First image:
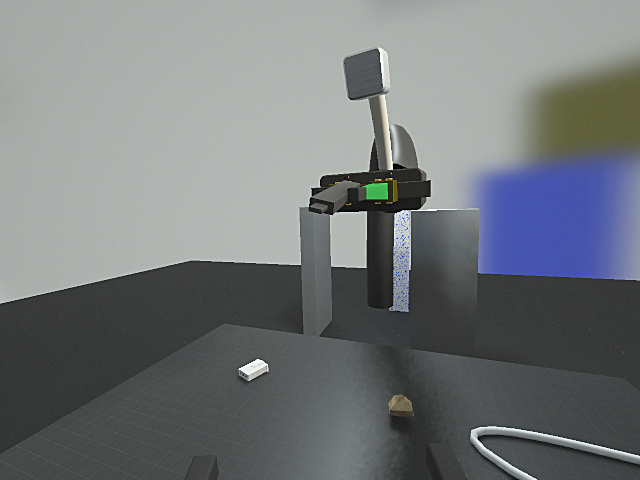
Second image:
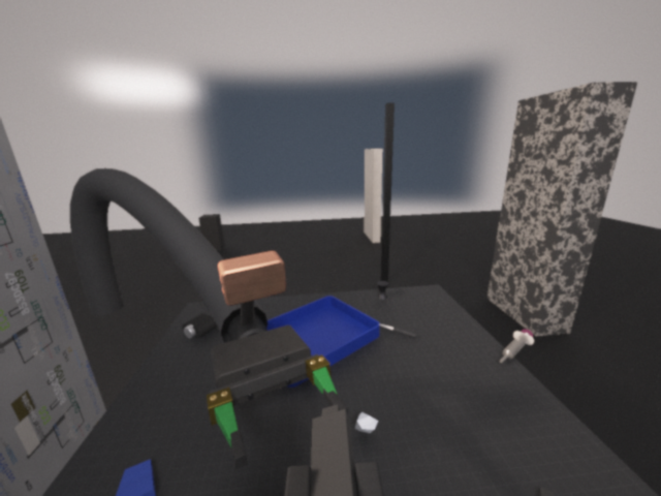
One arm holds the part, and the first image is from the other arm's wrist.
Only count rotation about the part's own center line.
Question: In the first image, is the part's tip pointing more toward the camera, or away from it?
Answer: toward
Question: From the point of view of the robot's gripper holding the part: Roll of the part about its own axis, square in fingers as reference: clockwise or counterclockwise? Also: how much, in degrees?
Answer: 15 degrees counterclockwise
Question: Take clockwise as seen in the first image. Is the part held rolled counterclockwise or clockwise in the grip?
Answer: clockwise
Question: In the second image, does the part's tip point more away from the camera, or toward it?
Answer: away
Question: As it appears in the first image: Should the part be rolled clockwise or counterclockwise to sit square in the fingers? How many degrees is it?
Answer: 15 degrees counterclockwise
